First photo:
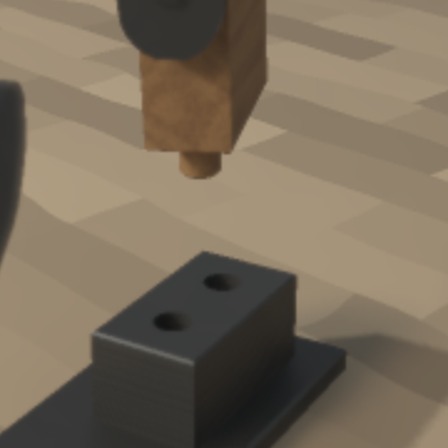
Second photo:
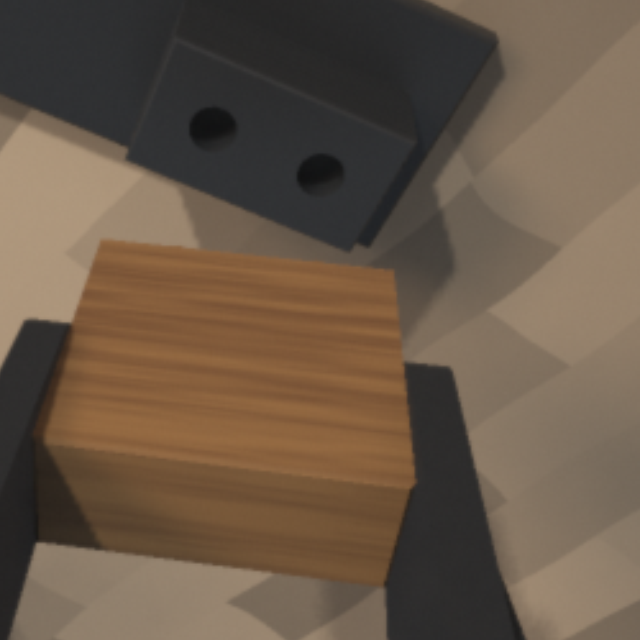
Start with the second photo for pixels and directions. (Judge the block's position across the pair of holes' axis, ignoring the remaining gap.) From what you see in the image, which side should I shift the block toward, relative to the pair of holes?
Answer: The right
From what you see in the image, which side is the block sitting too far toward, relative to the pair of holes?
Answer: The left
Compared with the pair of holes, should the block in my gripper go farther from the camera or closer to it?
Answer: It should go closer to the camera.
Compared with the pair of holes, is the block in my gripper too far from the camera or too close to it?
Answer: It's too far from the camera.
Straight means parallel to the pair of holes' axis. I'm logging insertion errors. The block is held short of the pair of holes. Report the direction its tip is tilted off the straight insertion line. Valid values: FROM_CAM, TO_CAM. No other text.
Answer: FROM_CAM
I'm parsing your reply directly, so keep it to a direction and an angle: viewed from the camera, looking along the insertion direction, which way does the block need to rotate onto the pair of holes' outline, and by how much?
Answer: clockwise 19°
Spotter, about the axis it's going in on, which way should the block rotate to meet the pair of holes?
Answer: Clockwise
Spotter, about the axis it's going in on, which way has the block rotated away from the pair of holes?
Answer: Counterclockwise
